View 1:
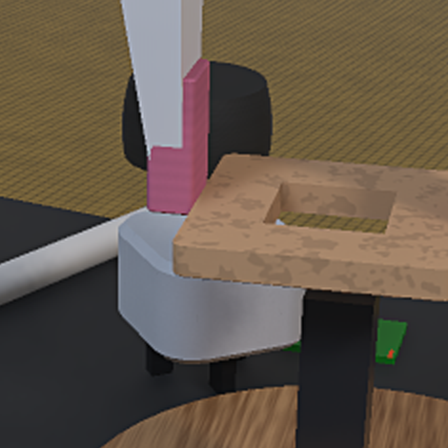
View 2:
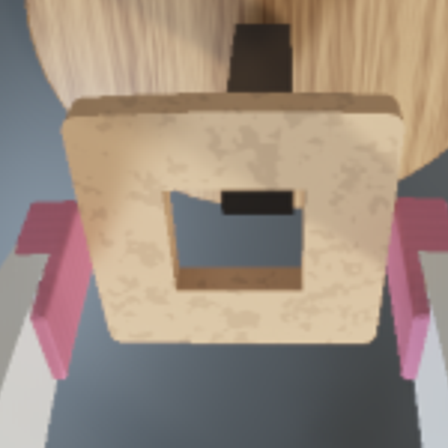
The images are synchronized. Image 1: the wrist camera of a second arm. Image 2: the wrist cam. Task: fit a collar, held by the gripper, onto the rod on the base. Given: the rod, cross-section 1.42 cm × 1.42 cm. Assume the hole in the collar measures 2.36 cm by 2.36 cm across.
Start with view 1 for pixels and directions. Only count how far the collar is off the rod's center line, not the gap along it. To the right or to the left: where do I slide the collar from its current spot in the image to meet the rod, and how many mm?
To the right, 3.1 mm
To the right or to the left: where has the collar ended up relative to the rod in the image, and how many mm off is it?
To the left, 3.1 mm
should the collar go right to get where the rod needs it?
yes
